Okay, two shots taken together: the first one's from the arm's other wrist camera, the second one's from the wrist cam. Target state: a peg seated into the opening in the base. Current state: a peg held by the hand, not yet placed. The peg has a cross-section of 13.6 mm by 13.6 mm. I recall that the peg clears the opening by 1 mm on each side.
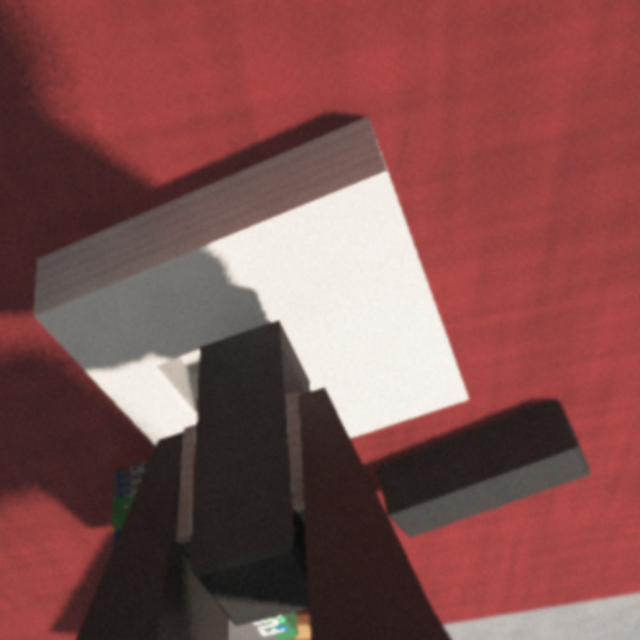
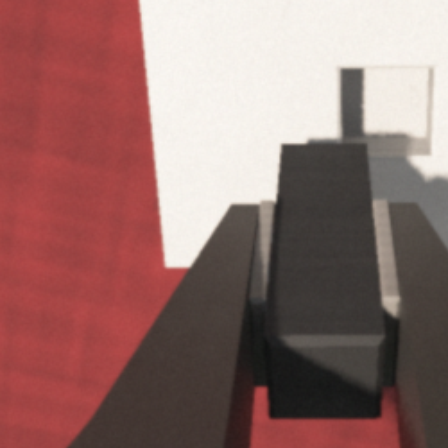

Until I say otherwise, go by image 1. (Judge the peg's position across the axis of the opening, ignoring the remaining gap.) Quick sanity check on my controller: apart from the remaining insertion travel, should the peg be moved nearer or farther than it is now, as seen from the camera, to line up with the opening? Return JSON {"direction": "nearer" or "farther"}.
{"direction": "farther"}
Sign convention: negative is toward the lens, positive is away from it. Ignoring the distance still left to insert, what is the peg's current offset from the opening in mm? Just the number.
-11
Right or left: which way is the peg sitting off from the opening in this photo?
right
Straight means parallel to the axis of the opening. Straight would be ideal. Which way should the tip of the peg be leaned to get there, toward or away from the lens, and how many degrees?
Toward the lens, 10°
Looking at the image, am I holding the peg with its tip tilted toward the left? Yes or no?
No
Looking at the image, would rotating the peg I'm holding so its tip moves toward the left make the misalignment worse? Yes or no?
No
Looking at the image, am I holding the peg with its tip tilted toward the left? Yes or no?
No
